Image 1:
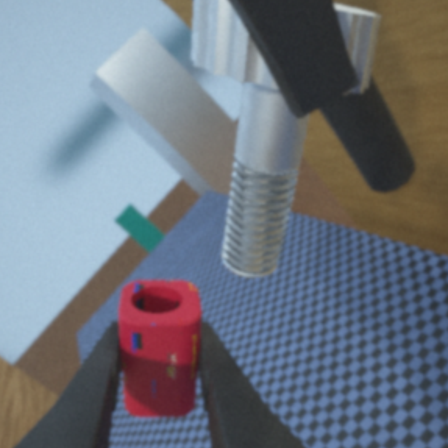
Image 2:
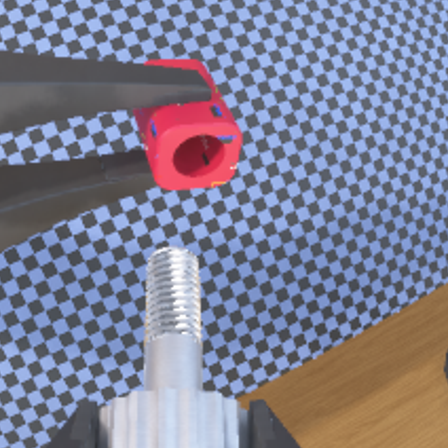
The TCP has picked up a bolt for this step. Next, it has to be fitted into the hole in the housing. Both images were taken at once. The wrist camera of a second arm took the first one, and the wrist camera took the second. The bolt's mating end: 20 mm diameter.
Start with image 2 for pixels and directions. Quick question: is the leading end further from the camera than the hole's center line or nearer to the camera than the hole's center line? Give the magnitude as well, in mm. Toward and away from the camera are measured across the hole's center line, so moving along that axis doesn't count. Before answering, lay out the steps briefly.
Image 2: leading end at (172, 262), hole at (199, 156)
Image 1: leading end at (249, 260), hole at (156, 299)
Let g be the gap along the axis, d the offset away from image 2's camera, and s the offset to the right in image 2
s ≈ -22.7 mm
In image 2 it looks 33.1 mm out along the axis: 0.67 g + 0.74 d + 0.06 s = 33.1
In image 1 it looks 31.8 mm across the axis (right is positive): 0.94 d - 0.33 s = 31.8
Solving: g = 22.9 mm, d = 25.9 mm
Final answer: Further, 25.9 mm

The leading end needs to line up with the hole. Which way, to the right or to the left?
Right

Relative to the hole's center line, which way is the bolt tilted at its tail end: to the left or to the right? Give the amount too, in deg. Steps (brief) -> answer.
Leading end at (172, 262)
50 mm back along its center line: (173, 378)
If it were straight, that would be at (206, 374)
The difference has a component of 32.5 px to the left
At about 3.01 px/mm, that's 32.5 / 3.01 = 10.8 mm
Its tail end leans asin(10.8 / 50) = 12° that way, so its leading end points to the right
Final answer: Left, 12 deg

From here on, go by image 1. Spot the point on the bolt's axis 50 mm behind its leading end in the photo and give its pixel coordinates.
(273, 121)

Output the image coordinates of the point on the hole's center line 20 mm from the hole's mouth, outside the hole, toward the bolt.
(156, 252)

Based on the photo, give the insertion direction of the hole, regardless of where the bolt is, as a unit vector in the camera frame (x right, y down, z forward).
[0.00, 0.92, 0.39]

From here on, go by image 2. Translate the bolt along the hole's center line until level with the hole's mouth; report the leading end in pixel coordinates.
(160, 220)

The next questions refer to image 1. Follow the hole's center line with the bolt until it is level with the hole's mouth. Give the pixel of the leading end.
(243, 316)
